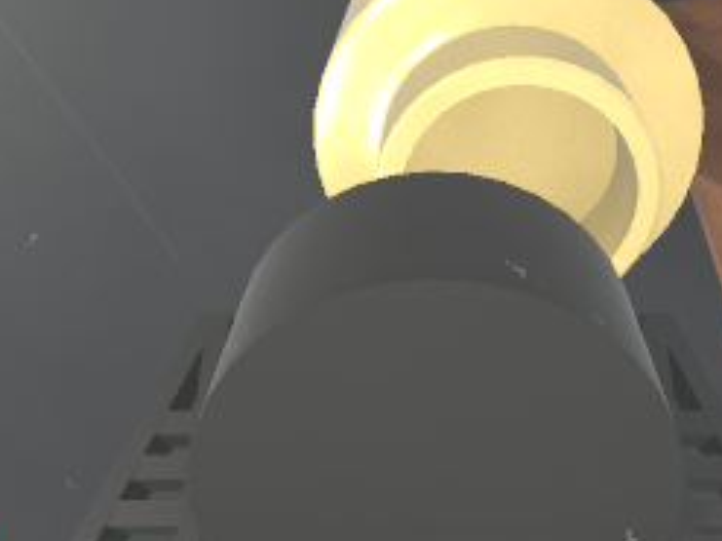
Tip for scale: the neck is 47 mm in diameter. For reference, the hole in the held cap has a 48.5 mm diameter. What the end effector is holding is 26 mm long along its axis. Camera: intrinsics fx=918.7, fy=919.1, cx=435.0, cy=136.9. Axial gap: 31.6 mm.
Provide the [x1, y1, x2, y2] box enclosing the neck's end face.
[381, 65, 658, 315]

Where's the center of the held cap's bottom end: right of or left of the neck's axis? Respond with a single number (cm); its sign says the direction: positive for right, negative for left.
-1.43

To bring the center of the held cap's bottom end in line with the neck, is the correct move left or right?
right

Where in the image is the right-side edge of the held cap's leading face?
[633, 334]

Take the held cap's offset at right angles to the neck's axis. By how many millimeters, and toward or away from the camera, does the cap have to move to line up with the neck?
6.4 mm toward the camera.

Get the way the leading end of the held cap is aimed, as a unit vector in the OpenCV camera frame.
[0.00, -0.37, 0.93]

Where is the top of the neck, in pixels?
[519, 197]

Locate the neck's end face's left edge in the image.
[381, 210]

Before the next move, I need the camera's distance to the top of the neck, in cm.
15.0 cm

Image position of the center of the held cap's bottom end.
[435, 351]

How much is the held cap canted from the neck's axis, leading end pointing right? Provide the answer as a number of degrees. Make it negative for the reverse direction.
0

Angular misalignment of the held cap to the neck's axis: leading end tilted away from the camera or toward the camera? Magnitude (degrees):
0°

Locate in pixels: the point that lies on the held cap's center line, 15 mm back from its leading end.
[435, 425]

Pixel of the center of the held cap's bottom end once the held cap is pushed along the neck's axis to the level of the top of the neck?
[435, 240]
